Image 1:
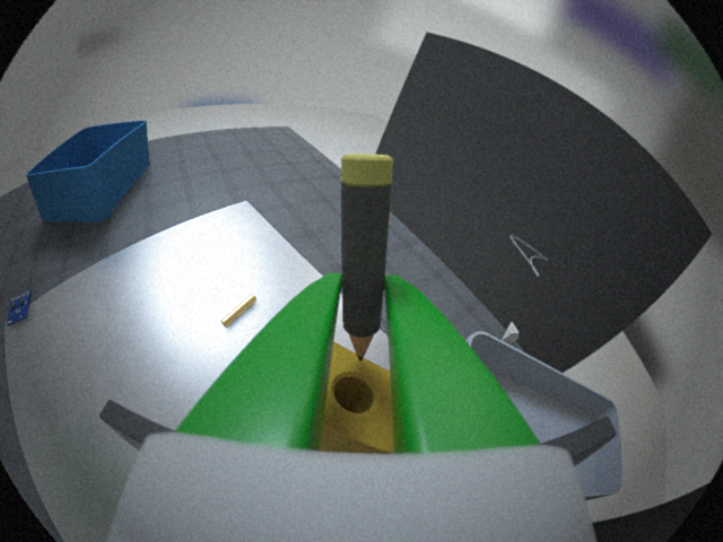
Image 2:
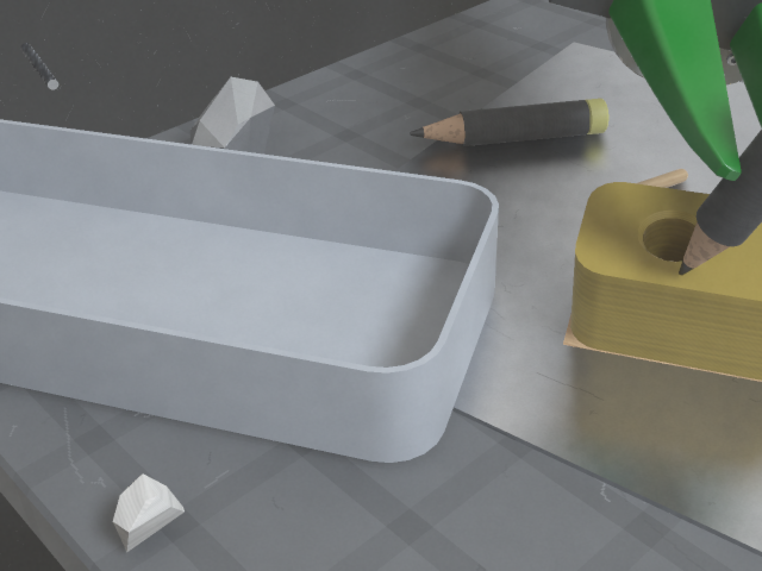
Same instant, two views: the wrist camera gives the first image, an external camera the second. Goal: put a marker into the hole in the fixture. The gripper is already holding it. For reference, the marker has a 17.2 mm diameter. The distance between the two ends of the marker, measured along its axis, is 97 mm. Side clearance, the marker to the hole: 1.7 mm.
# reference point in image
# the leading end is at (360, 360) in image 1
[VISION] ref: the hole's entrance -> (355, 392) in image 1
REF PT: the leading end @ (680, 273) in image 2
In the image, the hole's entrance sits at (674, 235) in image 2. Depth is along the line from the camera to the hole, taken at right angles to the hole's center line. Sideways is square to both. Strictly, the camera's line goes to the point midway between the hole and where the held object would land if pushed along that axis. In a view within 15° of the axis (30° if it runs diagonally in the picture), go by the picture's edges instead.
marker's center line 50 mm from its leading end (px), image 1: (363, 278)
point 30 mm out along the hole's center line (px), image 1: (384, 357)
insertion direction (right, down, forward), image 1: [-0.39, 0.77, 0.50]
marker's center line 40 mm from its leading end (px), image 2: (747, 194)
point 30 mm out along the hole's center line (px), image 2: (684, 171)
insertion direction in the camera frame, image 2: [0.11, 0.64, 0.76]
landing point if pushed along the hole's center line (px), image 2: (680, 277)
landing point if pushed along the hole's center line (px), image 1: (359, 362)

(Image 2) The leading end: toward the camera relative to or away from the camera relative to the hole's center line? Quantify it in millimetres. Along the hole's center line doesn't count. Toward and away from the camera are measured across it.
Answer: toward, 18.5 mm

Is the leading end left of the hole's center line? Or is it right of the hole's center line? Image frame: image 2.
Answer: right

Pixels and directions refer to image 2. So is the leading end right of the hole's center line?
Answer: yes
